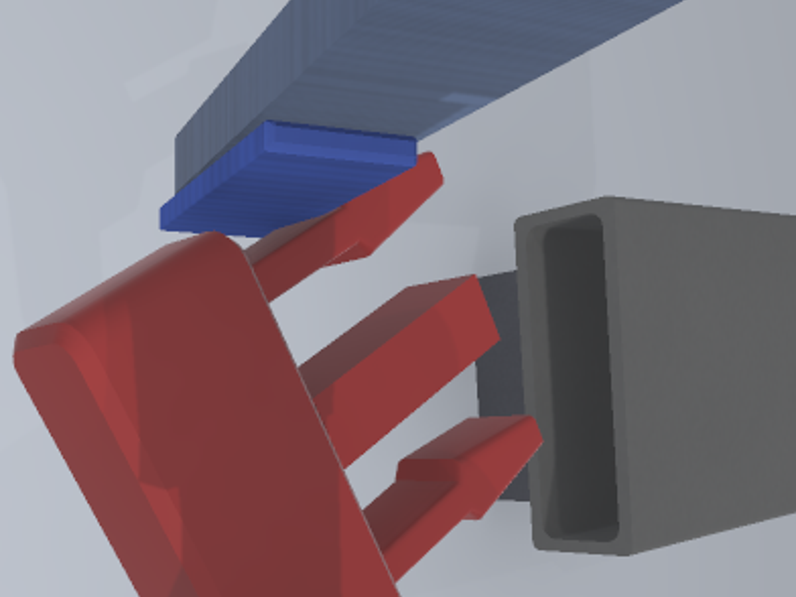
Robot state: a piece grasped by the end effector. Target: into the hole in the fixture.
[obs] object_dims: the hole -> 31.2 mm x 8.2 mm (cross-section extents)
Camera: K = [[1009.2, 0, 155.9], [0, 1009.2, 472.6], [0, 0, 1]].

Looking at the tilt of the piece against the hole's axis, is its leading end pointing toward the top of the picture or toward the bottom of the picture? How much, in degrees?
up, 26.5°
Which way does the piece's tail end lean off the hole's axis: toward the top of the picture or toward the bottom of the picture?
down
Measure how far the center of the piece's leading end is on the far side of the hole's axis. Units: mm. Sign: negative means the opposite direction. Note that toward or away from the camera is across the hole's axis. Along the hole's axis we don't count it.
0.0
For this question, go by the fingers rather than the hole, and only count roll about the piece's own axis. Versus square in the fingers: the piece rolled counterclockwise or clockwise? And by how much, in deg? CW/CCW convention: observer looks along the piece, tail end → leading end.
clockwise, 0.7°
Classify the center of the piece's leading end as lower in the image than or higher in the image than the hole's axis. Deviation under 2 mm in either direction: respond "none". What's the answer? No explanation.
higher
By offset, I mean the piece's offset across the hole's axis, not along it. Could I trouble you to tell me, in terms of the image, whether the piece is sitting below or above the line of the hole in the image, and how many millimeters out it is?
Above, 7.0 mm
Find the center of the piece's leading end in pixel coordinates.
(455, 309)
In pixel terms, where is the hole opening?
(571, 381)
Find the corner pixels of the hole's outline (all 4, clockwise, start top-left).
(524, 228), (601, 210), (619, 543), (543, 538)
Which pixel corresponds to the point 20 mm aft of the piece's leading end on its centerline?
(306, 426)
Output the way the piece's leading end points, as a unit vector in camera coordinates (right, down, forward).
[0.72, -0.53, 0.46]
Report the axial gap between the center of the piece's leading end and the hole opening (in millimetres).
17.2 mm
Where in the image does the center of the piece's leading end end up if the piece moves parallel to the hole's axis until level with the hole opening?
(571, 308)
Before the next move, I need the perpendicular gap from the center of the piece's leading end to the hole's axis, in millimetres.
7.0 mm
